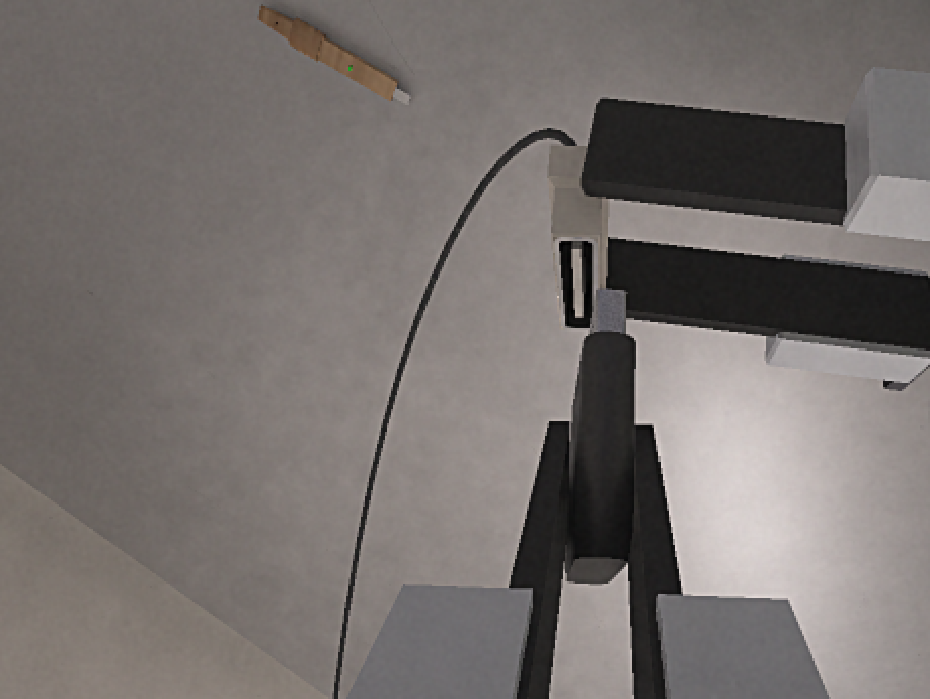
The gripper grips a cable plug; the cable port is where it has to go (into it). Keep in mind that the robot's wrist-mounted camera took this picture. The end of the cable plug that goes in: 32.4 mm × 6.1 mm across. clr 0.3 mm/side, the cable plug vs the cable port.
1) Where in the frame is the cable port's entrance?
[577, 289]

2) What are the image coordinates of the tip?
[602, 331]

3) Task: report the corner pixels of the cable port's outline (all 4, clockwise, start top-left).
[558, 240], [592, 241], [592, 328], [565, 327]

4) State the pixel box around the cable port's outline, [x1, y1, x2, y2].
[558, 240, 592, 328]

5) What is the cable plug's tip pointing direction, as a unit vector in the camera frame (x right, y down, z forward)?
[0.04, -0.92, 0.39]

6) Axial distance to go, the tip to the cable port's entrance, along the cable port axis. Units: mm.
10.4 mm

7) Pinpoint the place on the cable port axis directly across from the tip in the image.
[575, 328]

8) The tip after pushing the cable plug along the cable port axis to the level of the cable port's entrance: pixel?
[604, 291]

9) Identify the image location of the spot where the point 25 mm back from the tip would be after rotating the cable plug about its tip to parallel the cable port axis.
[598, 436]

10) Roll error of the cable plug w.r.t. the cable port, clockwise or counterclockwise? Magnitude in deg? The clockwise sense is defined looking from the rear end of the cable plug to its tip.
5° clockwise

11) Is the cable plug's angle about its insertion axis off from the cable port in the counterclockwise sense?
No.

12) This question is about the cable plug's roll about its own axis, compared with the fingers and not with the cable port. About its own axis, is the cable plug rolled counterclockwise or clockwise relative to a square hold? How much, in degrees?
5° clockwise
